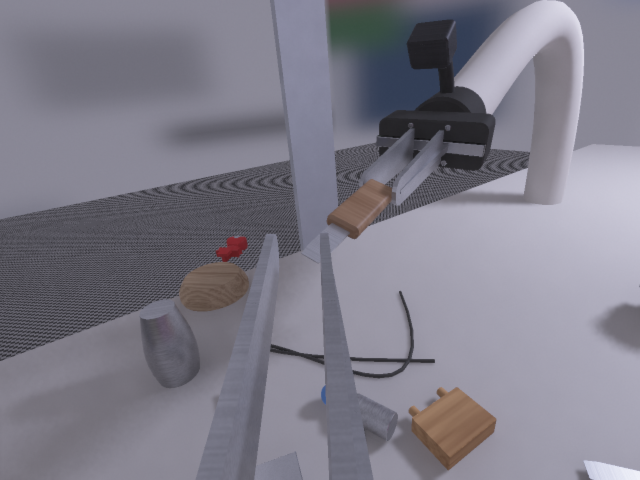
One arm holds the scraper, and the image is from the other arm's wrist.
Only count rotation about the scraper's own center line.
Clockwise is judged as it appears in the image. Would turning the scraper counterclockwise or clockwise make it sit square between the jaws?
counterclockwise

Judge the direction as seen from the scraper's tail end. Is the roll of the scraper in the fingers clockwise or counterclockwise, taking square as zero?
counterclockwise

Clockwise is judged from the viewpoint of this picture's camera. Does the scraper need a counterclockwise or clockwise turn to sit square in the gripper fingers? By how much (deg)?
counterclockwise, 16°
